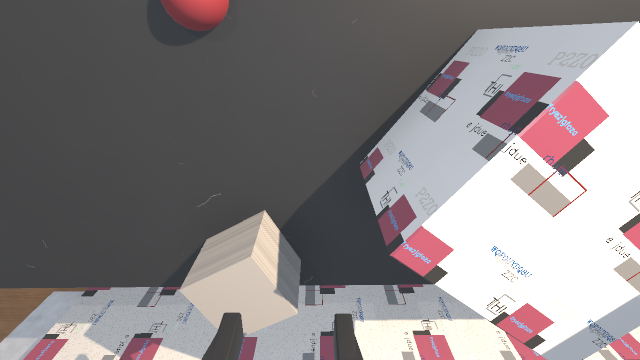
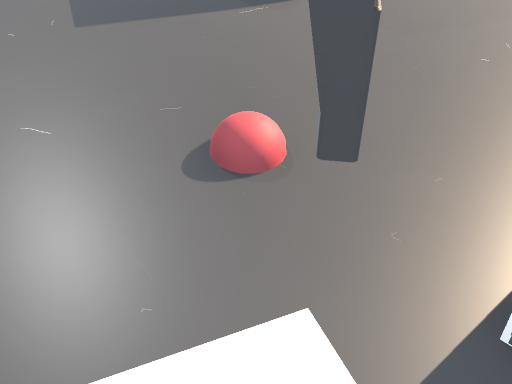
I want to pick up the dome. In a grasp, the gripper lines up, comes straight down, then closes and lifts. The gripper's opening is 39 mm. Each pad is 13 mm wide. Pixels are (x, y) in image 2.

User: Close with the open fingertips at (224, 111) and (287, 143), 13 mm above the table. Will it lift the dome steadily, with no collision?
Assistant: No.
